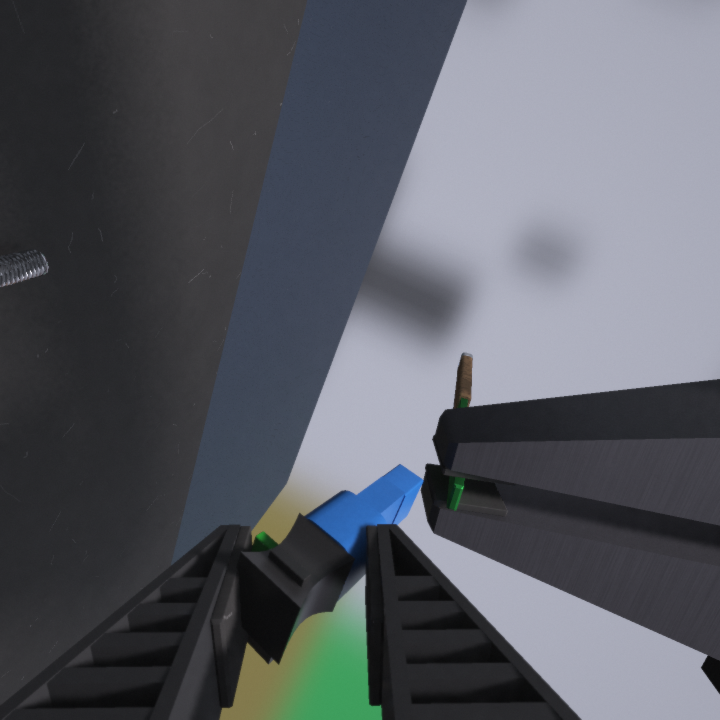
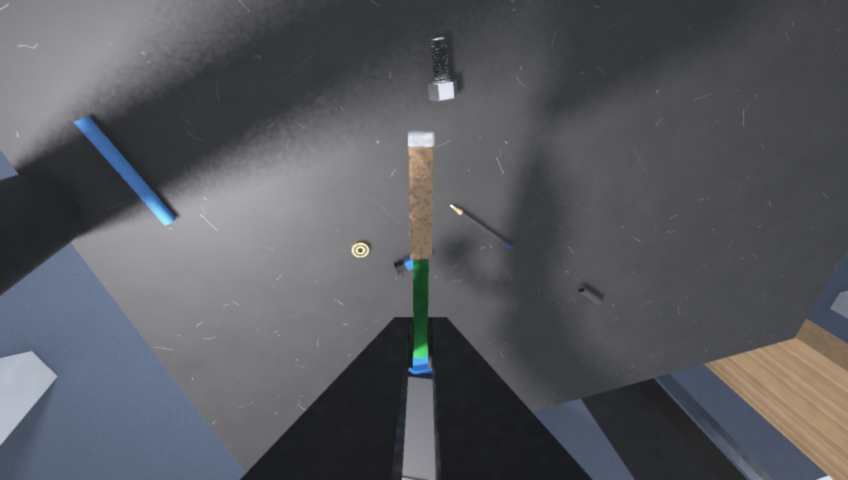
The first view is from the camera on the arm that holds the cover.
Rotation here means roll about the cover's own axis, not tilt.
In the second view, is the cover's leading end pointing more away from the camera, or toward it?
toward
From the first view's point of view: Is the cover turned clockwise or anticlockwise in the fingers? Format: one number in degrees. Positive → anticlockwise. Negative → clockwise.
-21
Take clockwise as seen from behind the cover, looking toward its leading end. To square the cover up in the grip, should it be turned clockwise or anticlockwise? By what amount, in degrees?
21 degrees anticlockwise
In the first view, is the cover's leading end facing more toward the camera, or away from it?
away
